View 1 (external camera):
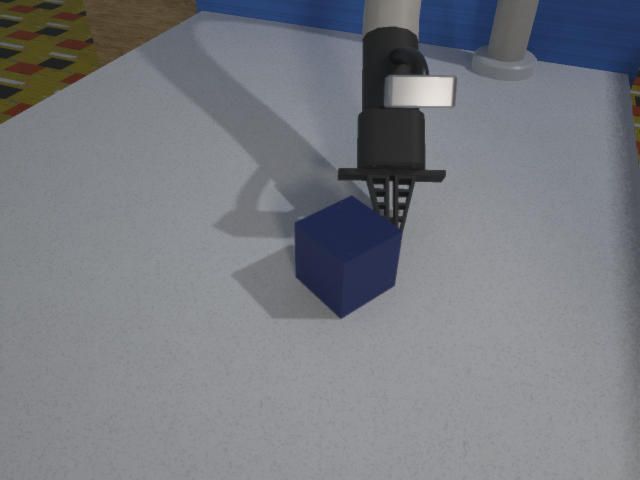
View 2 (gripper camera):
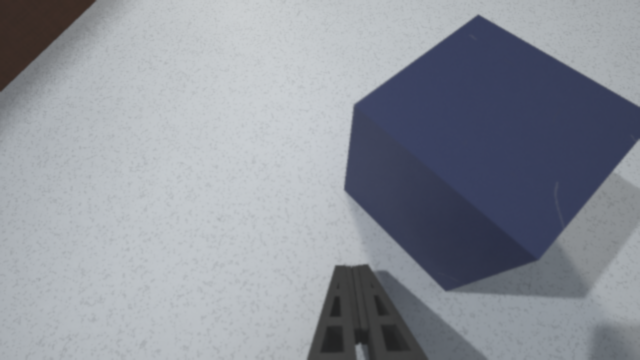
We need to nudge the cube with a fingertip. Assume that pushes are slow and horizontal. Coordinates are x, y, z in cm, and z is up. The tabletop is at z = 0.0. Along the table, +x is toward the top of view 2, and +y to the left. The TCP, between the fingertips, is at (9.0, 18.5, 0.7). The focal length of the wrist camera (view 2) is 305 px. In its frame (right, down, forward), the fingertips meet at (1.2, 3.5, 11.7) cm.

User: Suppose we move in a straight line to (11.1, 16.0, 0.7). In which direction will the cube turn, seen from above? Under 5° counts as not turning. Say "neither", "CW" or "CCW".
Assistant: neither
